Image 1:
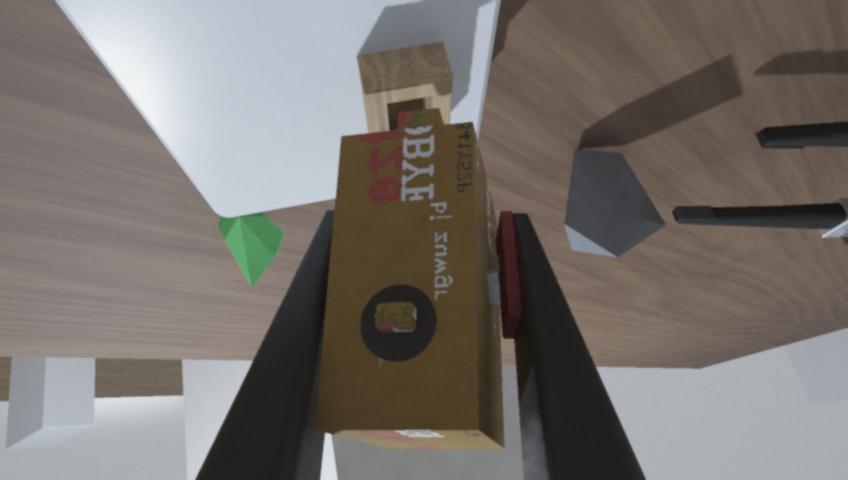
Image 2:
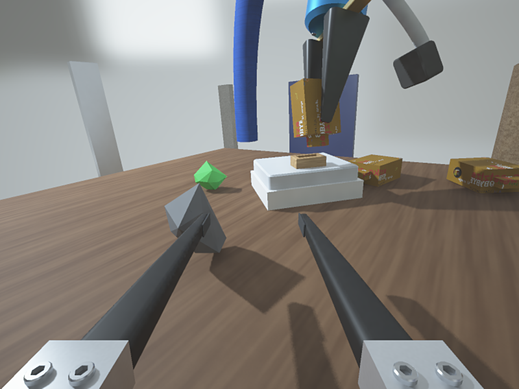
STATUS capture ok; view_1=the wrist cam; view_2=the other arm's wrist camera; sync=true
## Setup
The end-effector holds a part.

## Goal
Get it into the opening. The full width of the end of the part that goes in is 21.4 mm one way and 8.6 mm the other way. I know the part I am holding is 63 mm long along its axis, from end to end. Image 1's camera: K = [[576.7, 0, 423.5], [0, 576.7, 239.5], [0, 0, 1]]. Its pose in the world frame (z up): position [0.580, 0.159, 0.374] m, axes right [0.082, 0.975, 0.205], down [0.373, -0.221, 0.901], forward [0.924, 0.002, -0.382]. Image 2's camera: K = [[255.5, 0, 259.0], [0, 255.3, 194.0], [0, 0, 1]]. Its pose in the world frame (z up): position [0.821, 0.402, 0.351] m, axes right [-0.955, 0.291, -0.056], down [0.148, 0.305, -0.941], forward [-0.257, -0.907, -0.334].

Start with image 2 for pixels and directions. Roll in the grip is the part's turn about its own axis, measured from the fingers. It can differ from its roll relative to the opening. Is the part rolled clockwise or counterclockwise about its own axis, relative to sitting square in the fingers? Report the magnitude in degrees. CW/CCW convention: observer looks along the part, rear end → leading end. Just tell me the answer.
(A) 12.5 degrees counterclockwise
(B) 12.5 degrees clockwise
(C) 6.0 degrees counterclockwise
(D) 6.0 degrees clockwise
A
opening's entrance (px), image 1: [410, 129]
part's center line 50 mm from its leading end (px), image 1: [425, 367]
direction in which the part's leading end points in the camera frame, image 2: [0.10, 0.99, 0.12]
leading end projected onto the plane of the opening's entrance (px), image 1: [420, 102]
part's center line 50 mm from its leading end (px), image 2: [314, 96]
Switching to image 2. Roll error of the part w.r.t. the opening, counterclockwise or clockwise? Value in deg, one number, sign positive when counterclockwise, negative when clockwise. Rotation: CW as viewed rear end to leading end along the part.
12.5
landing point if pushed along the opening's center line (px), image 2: [317, 155]
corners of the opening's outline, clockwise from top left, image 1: [386, 103], [432, 95], [431, 151], [391, 158]
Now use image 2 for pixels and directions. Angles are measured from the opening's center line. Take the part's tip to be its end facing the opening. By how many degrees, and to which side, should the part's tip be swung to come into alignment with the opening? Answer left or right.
4.9 degrees, left
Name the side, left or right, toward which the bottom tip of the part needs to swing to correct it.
left
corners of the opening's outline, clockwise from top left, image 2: [295, 156], [316, 153], [320, 155], [299, 157]
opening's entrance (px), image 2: [308, 155]
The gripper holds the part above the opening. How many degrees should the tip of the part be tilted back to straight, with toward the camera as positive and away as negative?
-11.9°
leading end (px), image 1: [429, 137]
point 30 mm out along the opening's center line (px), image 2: [308, 126]
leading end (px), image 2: [318, 146]
